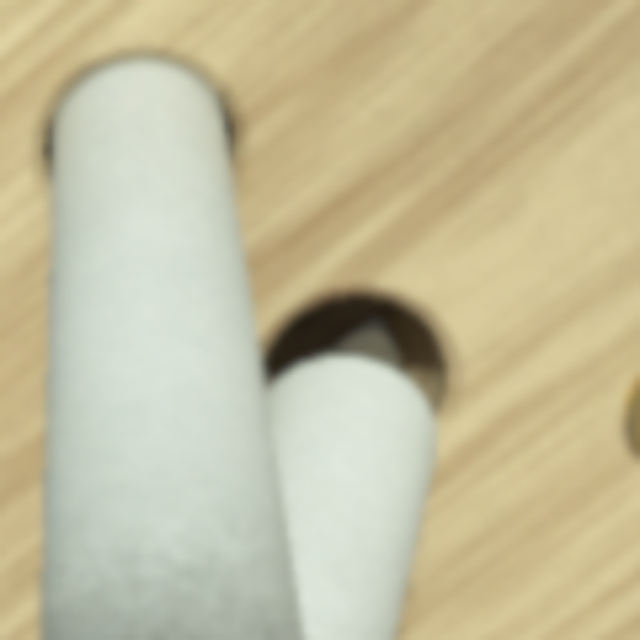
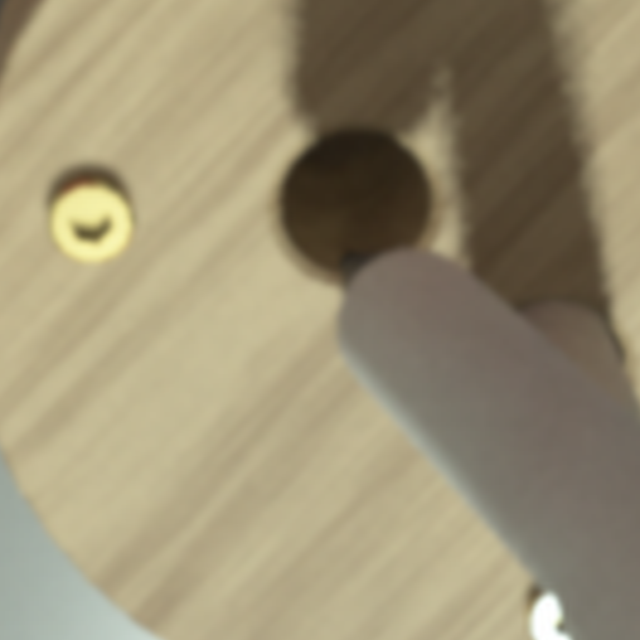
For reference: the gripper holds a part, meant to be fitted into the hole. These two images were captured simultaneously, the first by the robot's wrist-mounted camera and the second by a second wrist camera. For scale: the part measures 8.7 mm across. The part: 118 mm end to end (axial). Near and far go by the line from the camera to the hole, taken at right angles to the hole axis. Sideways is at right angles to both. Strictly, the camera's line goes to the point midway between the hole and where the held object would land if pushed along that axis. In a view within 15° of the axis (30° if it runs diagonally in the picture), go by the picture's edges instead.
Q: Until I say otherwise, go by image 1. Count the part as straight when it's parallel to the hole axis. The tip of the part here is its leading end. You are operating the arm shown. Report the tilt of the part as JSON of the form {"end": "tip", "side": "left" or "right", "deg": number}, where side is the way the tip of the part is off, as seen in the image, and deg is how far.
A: {"end": "tip", "side": "right", "deg": 11}
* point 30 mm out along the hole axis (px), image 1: [406, 611]
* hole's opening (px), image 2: [356, 205]
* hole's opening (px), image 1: [353, 385]
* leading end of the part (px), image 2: [346, 259]
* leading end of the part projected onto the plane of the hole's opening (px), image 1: [376, 324]
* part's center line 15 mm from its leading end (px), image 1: [342, 442]
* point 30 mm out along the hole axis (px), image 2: [401, 387]
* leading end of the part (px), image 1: [376, 326]
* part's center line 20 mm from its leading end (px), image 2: [435, 347]
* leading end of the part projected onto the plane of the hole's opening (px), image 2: [346, 258]
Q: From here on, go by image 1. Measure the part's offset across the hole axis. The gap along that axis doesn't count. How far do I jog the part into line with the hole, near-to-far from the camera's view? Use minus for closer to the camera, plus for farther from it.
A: +2.9 mm
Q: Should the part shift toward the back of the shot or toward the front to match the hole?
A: Toward the back
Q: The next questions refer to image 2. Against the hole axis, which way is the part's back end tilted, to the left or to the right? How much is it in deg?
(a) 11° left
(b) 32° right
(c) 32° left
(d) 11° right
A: d
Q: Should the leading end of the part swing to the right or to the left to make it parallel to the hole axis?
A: right
